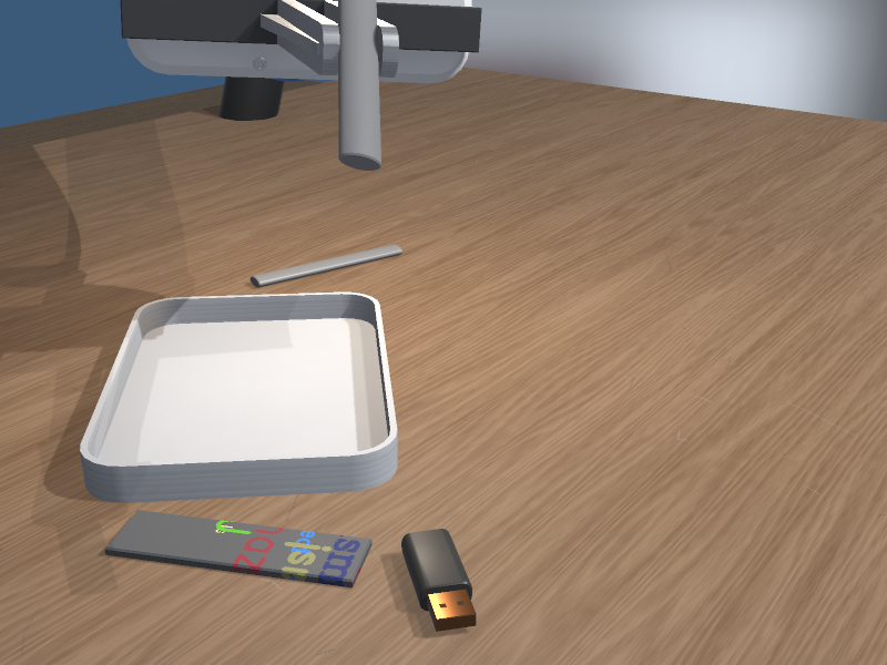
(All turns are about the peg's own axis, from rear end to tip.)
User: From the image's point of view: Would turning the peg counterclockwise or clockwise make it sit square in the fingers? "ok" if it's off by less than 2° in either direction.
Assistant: Counterclockwise

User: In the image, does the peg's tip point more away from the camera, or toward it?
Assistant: Toward
